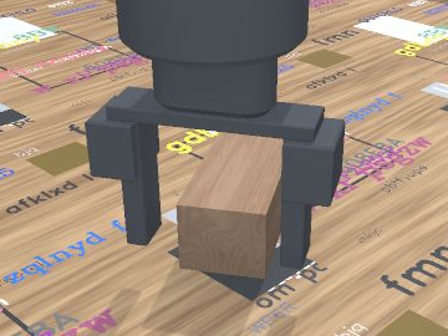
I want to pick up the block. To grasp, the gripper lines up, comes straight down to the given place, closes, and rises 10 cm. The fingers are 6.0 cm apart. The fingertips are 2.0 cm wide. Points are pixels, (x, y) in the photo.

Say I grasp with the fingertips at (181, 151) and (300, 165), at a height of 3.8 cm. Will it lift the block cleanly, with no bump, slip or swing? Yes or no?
No
